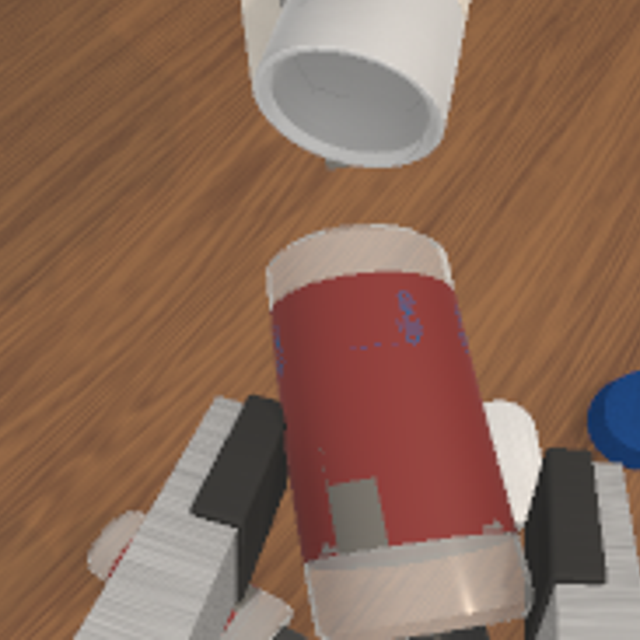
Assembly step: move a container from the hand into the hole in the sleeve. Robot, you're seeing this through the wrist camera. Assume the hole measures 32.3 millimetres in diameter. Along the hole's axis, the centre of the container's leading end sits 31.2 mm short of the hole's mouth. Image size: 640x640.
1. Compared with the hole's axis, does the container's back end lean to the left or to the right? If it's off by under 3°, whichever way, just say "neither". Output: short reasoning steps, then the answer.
Leading end at (355, 260)
50 mm back along its center line: (408, 538)
If it were straight, that would be at (288, 532)
The difference has a component of 117.0 px to the right
At about 6.99 px/mm, that's 117.0 / 6.99 = 16.7 mm
Its back end leans asin(16.7 / 50) = 20° that way, so its leading end points to the left
Final answer: Right

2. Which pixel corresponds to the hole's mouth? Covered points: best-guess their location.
(346, 112)

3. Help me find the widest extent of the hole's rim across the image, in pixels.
164

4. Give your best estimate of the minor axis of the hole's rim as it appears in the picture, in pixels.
92

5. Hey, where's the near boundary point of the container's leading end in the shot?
(366, 224)

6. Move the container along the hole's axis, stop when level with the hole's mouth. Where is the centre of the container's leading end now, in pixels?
(390, 123)
